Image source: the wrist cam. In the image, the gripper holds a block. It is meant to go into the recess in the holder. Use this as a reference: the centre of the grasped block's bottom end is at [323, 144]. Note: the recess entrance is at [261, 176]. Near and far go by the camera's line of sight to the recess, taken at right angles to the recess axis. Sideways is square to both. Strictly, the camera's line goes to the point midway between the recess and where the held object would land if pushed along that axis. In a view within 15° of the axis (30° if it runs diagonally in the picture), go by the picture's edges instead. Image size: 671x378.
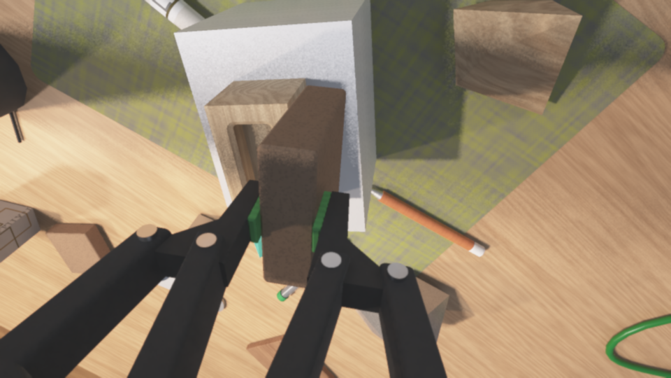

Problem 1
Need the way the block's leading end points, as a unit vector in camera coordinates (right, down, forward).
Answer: [0.15, -0.50, 0.85]

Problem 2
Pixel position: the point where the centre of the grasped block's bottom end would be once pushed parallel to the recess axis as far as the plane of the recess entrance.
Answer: [323, 143]

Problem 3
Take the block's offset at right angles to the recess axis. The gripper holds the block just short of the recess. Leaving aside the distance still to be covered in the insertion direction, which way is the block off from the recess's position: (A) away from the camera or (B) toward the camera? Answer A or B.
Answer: B

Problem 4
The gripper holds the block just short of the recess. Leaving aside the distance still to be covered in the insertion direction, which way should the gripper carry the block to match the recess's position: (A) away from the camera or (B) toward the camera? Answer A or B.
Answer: A

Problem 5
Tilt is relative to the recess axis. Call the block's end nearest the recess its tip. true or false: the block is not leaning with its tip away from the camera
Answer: false

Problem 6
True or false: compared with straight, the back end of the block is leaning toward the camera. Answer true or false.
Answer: true

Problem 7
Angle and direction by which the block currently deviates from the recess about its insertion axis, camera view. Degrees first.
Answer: 8° clockwise

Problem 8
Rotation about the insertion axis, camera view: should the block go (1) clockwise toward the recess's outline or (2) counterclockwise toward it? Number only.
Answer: 2

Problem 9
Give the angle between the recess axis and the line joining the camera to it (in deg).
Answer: 38

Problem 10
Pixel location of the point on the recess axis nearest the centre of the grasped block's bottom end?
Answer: [260, 178]

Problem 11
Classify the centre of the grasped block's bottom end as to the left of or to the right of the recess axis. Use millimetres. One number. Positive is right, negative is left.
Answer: 16.5

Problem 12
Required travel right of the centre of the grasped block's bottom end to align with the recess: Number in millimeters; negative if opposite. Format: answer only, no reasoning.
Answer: -16.5

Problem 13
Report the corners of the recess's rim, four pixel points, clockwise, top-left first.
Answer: [230, 126], [269, 125], [288, 220], [254, 219]

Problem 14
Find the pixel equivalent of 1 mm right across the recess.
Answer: 2.3

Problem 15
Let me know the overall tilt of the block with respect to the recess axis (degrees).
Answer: 4
